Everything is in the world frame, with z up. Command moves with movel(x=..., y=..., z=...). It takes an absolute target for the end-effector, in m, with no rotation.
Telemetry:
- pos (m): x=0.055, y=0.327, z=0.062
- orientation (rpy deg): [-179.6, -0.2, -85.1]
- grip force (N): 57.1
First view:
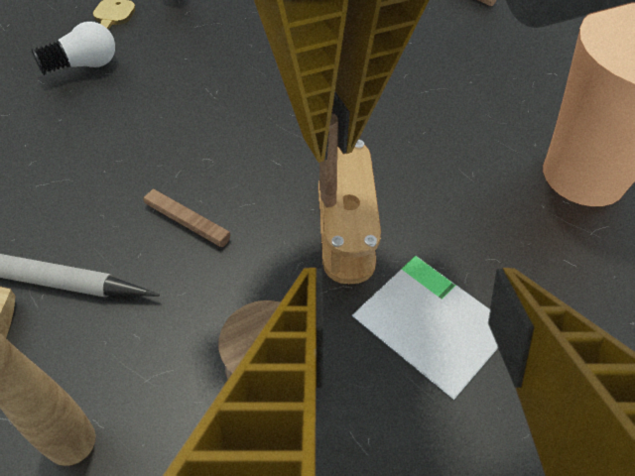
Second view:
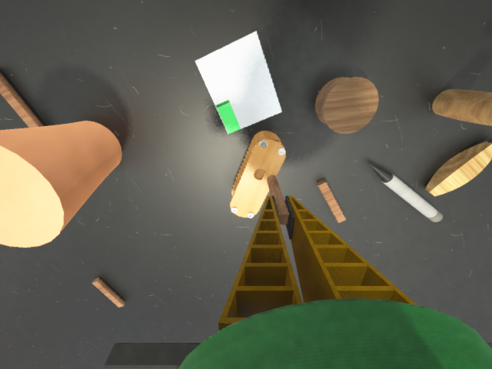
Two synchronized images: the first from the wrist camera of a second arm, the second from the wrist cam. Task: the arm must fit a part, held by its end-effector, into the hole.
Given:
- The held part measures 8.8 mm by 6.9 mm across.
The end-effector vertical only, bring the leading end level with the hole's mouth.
movel(x=0.055, y=0.327, z=0.061)
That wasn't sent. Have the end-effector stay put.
movel(x=0.055, y=0.327, z=0.062)
